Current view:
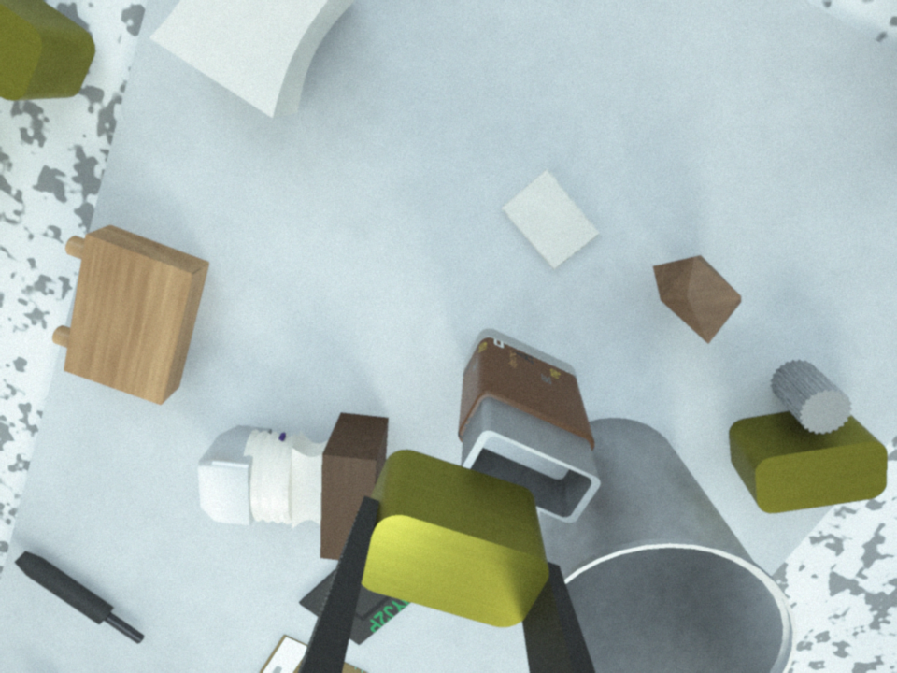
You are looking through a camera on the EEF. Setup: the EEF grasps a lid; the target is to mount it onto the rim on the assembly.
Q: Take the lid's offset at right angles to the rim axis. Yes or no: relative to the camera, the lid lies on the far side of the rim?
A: Yes
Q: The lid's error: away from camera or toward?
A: Away from the camera.
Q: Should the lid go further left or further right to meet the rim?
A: right
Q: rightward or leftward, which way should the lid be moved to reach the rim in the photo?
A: rightward
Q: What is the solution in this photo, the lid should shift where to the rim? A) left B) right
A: B
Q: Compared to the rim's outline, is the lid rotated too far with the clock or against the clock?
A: against
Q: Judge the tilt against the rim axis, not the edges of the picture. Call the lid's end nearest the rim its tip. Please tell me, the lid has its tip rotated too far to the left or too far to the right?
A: Too far to the left.
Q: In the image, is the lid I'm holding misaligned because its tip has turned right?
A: No
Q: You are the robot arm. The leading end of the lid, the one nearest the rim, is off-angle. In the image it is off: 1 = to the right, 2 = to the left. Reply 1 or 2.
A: 2
